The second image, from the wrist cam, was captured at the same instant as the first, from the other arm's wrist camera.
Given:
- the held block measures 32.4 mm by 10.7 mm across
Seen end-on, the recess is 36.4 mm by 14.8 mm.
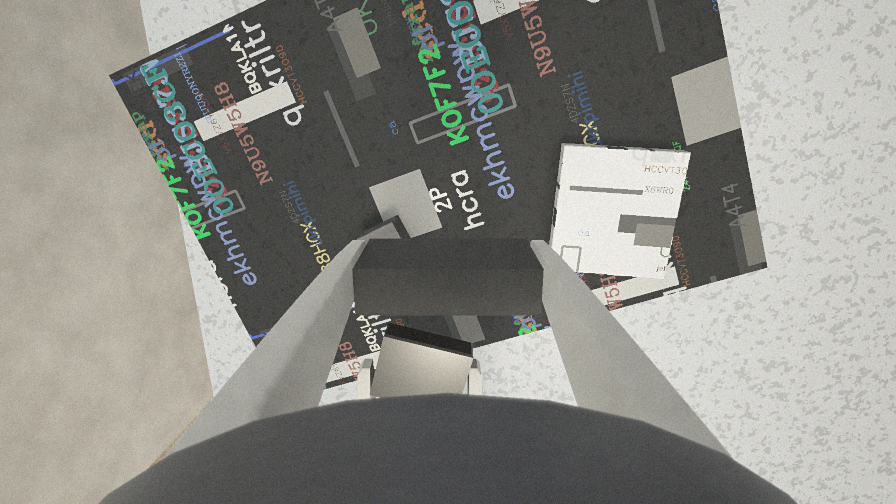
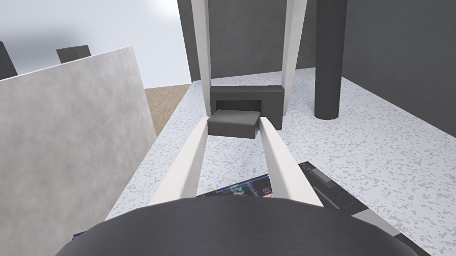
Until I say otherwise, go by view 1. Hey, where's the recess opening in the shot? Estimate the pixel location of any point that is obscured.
[429, 298]
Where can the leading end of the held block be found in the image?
[430, 338]
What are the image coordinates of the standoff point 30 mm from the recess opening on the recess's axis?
[430, 374]
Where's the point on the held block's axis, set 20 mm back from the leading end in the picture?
[417, 385]
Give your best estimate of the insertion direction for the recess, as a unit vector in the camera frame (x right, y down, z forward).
[0.00, -0.95, -0.30]
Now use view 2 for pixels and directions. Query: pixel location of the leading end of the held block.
[239, 117]
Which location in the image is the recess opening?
[238, 109]
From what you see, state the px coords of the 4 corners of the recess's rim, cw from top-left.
[216, 100], [262, 100], [261, 117], [216, 117]
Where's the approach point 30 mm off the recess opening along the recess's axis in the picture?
[239, 122]
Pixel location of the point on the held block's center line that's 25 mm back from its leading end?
[230, 129]
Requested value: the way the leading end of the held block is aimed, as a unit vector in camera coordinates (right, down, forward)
[0.27, -0.37, 0.89]
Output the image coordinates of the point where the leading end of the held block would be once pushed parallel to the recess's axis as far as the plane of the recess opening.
[238, 110]
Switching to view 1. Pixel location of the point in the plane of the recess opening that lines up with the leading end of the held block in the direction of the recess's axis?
[429, 297]
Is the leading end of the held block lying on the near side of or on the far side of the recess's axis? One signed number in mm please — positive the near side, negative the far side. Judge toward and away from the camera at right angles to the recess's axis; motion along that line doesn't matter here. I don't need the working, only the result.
-1.0
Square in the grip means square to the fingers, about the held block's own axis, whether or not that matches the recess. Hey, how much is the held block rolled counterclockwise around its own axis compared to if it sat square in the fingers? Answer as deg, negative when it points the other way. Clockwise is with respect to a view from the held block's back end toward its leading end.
+1
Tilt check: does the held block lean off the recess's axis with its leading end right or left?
Right
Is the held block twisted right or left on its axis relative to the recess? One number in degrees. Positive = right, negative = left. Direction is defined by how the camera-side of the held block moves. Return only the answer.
-1
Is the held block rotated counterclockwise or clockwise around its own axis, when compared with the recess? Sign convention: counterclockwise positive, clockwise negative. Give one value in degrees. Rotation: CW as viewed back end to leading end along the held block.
+1
